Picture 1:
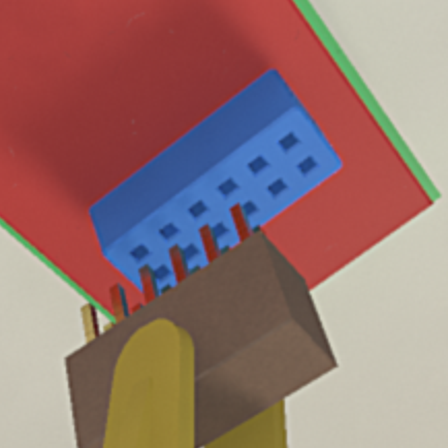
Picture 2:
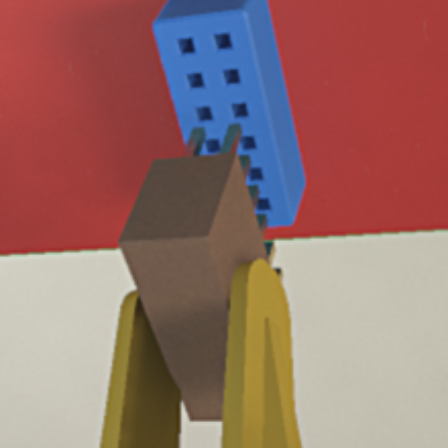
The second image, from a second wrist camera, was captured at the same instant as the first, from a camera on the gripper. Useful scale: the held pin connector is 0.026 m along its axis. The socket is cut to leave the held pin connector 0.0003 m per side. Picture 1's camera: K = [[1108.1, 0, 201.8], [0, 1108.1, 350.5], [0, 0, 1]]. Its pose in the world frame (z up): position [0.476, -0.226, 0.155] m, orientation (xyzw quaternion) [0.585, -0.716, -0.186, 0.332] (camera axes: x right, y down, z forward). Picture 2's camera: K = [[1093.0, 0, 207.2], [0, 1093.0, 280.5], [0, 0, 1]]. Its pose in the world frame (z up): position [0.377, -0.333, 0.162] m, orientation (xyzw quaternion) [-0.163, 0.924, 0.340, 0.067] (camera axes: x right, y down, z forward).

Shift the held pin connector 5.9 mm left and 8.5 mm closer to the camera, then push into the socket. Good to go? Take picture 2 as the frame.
No. Swing the held pin connector's back end 2° left and 4° closer to the camera, pivoting on its leading end. Then make that move, and guide it straight in.
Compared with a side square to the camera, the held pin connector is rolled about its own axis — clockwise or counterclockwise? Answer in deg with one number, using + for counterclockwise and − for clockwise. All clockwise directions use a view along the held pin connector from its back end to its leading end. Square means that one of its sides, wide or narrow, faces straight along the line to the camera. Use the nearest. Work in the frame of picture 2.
+28
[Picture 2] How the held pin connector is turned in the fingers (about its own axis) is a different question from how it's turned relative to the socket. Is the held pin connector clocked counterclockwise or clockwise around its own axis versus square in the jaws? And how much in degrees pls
12° clockwise
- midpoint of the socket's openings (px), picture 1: (223,210)
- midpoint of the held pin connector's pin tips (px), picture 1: (171,269)
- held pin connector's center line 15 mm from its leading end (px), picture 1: (190,345)
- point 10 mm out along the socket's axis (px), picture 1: (243,253)
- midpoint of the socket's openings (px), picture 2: (225,129)
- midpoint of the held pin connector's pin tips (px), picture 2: (240,204)
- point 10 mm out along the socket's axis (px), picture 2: (208,168)
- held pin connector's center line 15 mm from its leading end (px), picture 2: (217,276)
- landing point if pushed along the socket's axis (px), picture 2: (245,192)
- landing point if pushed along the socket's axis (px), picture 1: (166,256)
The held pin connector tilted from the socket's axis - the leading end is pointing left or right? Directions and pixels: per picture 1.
right
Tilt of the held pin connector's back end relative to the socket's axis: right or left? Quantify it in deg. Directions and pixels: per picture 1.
5° left
